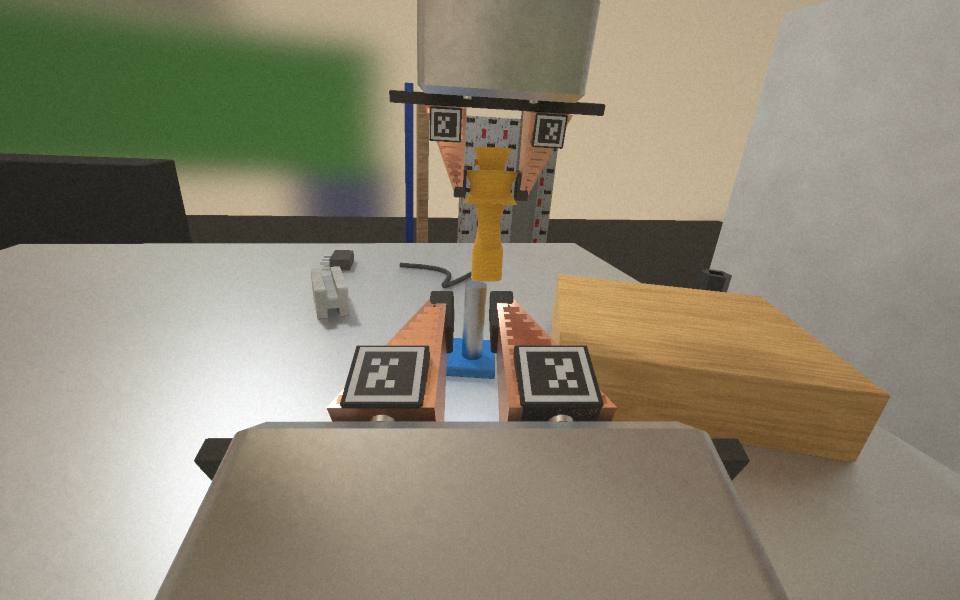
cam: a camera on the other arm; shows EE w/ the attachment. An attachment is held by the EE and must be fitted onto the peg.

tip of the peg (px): (476, 284)
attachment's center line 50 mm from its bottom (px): (490, 199)
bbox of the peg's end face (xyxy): [465, 280, 486, 288]
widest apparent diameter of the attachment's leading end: 30 px
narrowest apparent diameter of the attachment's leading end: 5 px

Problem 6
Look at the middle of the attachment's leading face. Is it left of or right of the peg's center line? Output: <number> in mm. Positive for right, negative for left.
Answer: 6.4
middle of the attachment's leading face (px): (486, 278)
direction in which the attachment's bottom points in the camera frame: [-0.04, 0.98, 0.21]
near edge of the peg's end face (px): (475, 288)

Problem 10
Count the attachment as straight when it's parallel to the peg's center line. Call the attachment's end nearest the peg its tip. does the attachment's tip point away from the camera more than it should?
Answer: no
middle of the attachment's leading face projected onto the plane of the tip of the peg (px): (485, 286)
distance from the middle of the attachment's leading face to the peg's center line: 6.9 mm
